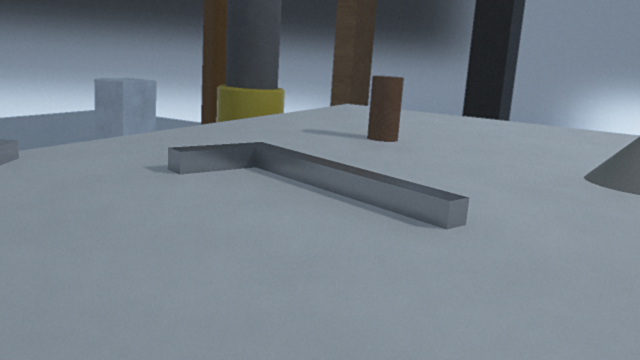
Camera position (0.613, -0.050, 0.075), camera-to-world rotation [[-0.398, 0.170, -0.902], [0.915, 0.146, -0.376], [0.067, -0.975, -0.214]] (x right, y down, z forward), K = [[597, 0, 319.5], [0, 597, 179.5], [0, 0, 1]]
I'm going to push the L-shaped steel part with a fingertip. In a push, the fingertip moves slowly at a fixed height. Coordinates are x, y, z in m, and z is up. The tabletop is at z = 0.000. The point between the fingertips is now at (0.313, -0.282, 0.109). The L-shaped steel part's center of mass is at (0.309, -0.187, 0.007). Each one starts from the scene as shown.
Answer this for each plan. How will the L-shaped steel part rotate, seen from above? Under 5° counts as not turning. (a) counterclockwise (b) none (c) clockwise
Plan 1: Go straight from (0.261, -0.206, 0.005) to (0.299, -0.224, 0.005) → a
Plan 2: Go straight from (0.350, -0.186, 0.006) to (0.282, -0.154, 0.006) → a
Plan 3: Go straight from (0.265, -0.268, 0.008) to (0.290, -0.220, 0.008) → b
